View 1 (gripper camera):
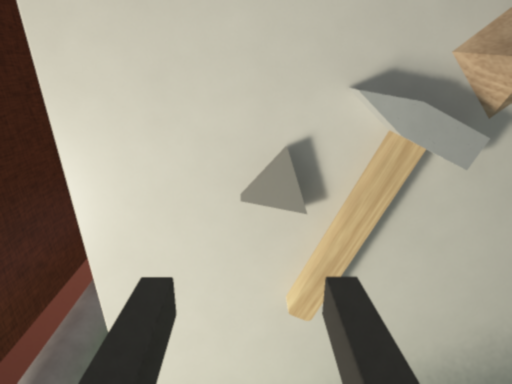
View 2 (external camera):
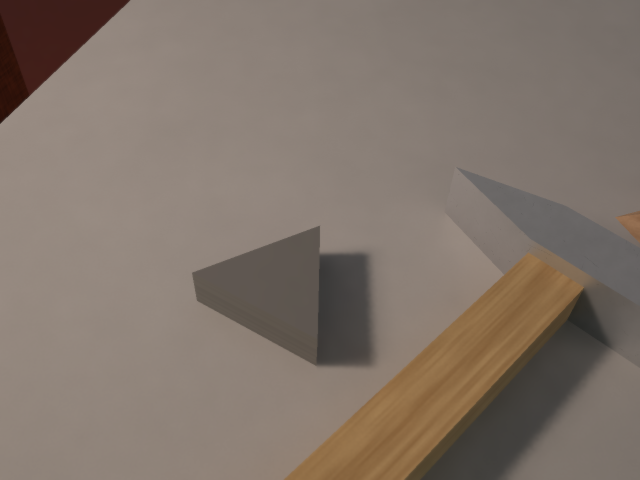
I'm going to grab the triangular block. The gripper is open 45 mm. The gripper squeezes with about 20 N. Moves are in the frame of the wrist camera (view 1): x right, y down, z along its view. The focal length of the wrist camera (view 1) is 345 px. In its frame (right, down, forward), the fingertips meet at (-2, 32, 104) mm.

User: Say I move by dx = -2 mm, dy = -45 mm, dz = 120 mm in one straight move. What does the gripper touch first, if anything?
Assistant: Nothing

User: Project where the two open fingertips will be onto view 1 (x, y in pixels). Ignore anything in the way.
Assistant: (215, 171) and (284, 171)

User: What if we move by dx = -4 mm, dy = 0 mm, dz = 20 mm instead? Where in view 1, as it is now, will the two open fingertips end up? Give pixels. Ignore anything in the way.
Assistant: (178, 280) and (302, 279)
